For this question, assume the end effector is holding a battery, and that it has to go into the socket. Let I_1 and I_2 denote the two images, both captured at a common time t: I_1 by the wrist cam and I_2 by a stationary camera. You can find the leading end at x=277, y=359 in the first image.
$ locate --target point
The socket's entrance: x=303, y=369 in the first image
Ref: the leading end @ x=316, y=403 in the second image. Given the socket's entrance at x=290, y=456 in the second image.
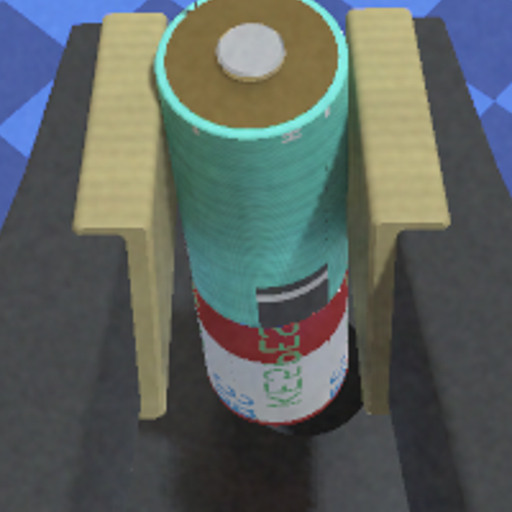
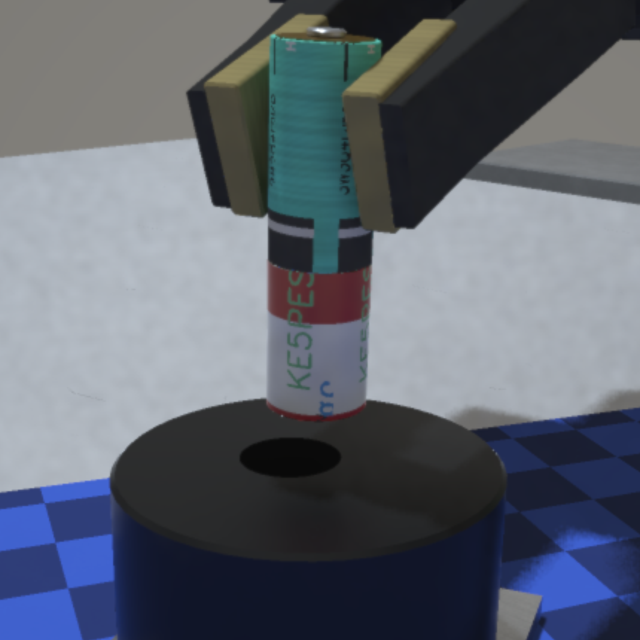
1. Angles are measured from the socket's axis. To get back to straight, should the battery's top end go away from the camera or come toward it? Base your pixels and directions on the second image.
Away
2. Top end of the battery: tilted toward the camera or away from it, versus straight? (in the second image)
Toward
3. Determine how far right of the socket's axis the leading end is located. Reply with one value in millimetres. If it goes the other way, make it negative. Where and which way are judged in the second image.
4.6
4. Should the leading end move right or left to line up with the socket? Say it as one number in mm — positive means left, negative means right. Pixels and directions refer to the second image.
4.6
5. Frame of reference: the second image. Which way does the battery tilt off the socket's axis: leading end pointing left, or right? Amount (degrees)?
left, 1°
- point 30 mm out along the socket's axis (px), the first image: x=305, y=266
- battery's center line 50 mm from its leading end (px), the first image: x=258, y=145
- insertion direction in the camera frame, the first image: [0.03, 0.61, 0.79]
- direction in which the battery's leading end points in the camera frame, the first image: [0.06, 0.63, 0.78]
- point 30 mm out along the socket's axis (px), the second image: x=291, y=300
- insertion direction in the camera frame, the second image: [-0.04, 0.95, 0.30]
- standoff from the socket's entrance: 10.2 mm
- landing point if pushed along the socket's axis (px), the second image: x=315, y=454
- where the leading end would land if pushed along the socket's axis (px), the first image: x=277, y=391
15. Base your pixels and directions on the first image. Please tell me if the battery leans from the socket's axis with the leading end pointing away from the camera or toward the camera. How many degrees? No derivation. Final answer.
toward, 1°
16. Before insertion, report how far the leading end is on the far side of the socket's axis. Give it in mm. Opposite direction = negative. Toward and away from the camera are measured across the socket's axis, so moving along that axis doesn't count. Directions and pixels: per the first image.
-3.1
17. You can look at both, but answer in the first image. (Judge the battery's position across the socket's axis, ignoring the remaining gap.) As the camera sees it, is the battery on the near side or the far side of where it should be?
the near side
